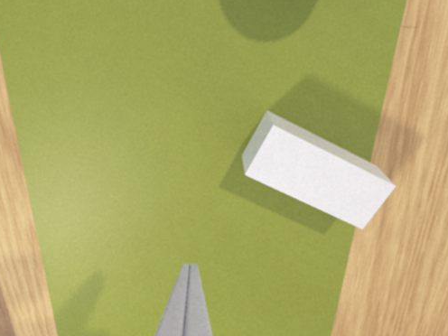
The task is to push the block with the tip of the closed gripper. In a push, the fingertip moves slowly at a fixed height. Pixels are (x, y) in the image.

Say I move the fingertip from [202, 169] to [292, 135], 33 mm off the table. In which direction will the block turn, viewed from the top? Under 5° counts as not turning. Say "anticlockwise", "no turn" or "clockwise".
clockwise
